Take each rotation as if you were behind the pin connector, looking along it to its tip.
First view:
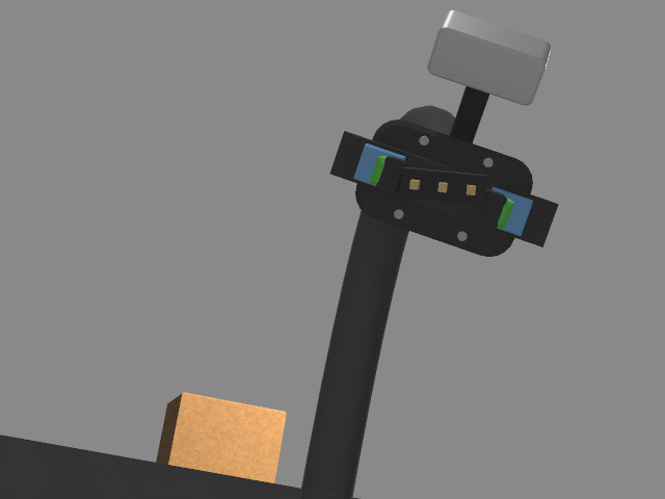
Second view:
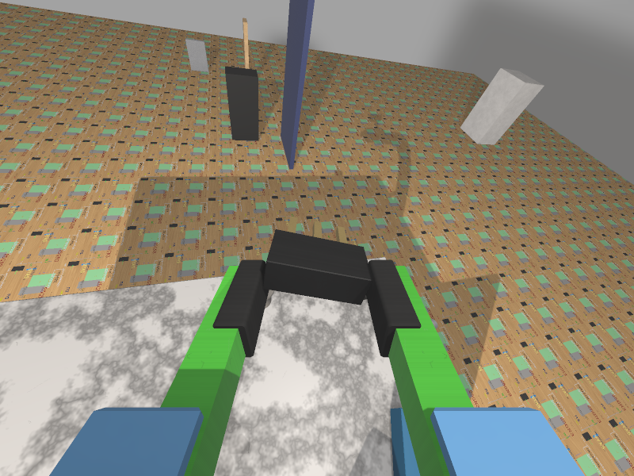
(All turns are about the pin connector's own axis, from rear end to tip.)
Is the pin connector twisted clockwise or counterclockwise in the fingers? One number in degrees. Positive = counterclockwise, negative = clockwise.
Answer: -13
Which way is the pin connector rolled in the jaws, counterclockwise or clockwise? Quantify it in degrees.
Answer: 13° clockwise
